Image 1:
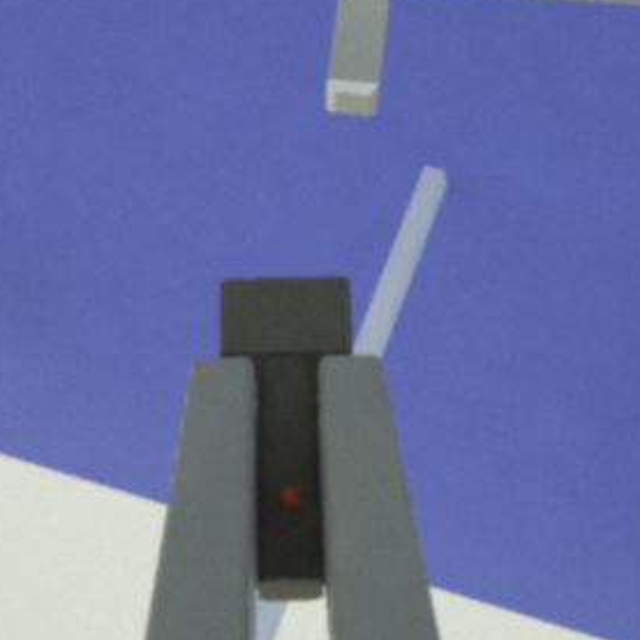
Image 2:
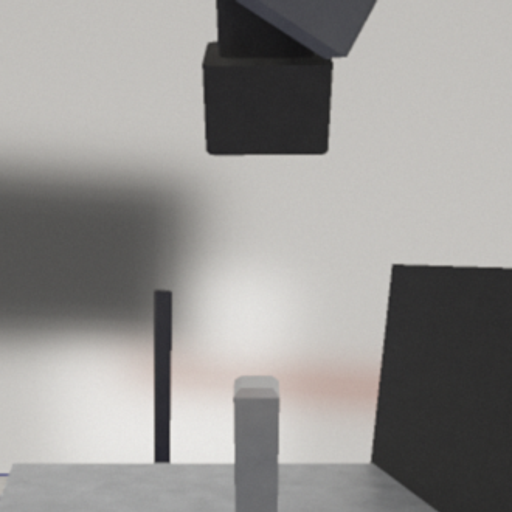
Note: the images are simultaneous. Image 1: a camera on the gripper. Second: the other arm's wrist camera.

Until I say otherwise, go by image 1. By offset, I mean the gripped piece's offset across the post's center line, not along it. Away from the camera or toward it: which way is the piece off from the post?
toward
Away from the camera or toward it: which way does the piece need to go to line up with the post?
away
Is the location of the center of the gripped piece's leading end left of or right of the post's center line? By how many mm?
4.4 mm left
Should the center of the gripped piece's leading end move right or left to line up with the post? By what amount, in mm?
4.4 mm right
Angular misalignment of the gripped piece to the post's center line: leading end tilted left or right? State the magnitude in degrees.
8 degrees left
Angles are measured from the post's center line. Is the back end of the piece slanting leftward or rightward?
It slants rightward.
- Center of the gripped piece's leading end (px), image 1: x=285, y=304
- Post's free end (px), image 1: x=351, y=103
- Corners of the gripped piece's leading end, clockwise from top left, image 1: x=218, y=277, x=350, y=274, x=344, y=328, x=226, y=330
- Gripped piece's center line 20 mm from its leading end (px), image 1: x=288, y=483
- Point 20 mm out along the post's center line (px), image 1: x=333, y=252
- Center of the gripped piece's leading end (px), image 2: x=266, y=139
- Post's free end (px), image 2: x=256, y=381
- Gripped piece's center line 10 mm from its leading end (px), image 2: x=267, y=34
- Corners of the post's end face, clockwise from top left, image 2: x=241, y=375, x=271, y=375, x=272, y=387, x=240, y=387
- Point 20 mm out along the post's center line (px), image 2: x=256, y=217
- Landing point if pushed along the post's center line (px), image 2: x=265, y=369
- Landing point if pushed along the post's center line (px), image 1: x=314, y=94
